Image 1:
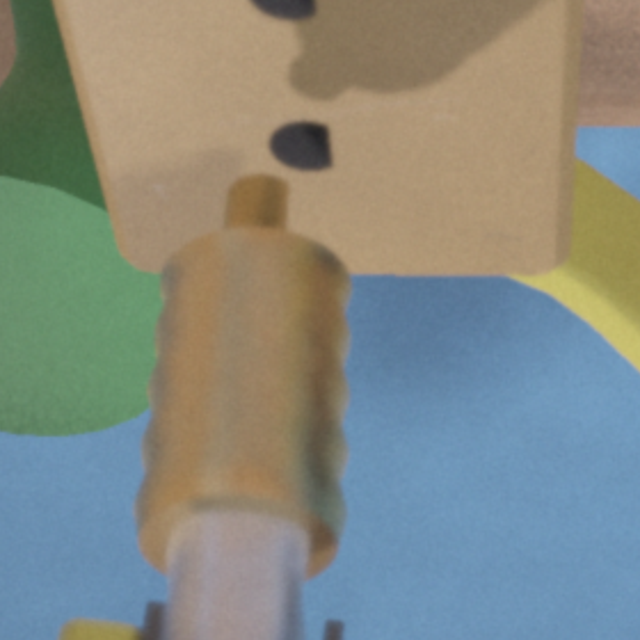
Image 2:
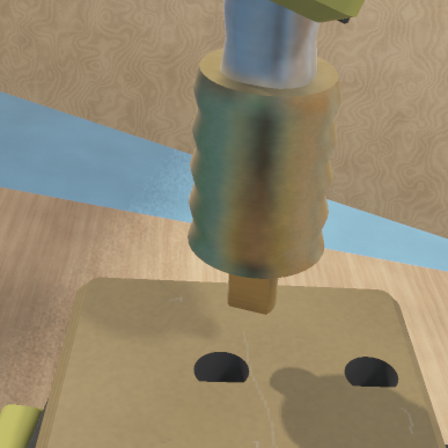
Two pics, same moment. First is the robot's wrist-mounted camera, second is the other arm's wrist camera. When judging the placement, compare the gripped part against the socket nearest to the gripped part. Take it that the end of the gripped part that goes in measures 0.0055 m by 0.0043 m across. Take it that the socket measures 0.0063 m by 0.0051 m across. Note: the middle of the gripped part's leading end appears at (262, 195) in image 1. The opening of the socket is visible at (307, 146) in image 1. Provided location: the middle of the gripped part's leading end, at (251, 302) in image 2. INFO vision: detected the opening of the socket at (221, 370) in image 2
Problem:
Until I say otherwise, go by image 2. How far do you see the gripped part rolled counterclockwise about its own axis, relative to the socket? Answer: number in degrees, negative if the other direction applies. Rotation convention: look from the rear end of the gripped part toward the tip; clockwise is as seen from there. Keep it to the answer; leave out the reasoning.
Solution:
-19

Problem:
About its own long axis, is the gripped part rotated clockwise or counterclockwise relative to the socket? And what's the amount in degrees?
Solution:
Clockwise, 19°

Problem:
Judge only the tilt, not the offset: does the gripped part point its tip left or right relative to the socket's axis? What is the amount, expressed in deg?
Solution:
Right, 2°

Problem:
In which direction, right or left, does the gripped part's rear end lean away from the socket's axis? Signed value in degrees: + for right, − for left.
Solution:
-2

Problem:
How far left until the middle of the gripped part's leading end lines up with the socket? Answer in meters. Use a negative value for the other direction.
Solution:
0.003

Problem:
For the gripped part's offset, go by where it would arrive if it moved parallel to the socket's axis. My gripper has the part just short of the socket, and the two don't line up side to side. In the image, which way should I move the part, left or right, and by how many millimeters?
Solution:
Left, 3 mm

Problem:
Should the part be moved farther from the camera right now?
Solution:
No

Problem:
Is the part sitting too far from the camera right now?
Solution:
Yes

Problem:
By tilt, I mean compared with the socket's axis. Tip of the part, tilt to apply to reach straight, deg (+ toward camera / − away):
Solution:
2°

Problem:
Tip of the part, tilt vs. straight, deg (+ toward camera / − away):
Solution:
-2°

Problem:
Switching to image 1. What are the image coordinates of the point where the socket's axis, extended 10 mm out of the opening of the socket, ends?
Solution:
(297, 245)

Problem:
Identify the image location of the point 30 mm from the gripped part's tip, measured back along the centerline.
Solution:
(236, 570)

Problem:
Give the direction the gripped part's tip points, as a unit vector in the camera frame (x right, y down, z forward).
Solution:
[0.02, -0.72, 0.69]

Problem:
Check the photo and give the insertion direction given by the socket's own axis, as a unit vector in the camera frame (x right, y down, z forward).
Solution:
[0.06, -0.70, 0.71]

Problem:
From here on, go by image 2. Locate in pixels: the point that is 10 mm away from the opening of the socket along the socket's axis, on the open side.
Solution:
(228, 296)

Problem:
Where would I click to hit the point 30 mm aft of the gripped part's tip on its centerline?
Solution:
(270, 53)

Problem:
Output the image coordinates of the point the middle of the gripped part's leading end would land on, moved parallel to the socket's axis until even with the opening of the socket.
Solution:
(245, 355)

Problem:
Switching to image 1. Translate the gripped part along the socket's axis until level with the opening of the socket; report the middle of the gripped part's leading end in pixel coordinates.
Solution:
(271, 123)

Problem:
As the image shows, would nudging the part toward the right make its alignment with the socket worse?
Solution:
No

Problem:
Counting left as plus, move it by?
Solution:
-3 mm

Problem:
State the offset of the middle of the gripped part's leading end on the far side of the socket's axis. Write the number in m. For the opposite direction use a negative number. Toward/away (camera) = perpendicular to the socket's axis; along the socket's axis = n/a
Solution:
-0.002

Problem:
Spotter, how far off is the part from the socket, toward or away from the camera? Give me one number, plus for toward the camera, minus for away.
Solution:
+2 mm
